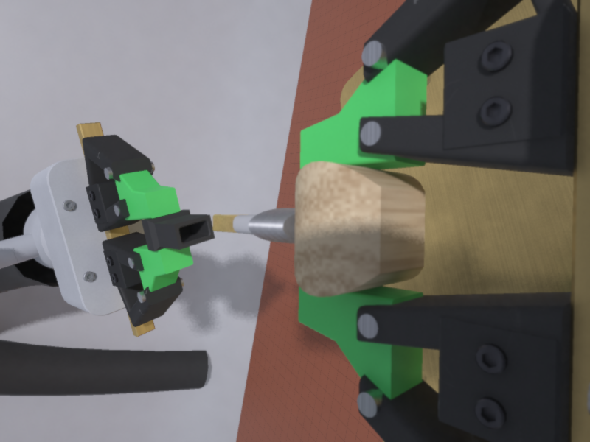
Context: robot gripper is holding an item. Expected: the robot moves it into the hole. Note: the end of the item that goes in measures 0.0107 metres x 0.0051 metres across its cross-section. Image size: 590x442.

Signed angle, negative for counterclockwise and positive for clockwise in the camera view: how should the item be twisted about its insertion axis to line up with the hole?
-14°

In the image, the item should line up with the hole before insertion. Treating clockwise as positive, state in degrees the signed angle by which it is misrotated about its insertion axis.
+14°

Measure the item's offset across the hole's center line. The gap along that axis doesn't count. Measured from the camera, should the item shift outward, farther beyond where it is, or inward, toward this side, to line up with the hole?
Outward

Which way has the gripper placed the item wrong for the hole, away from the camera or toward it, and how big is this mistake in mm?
Toward the camera, 0.8 mm.

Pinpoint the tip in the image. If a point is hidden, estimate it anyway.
(226, 222)

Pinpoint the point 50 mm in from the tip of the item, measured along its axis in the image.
(355, 227)

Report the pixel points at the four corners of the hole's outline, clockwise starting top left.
(179, 228), (207, 220), (210, 235), (182, 243)

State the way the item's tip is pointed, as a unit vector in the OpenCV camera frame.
[-0.69, -0.02, 0.72]

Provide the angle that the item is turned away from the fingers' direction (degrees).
0°

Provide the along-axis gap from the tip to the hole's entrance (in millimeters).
20.2 mm

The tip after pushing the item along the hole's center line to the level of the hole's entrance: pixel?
(193, 221)
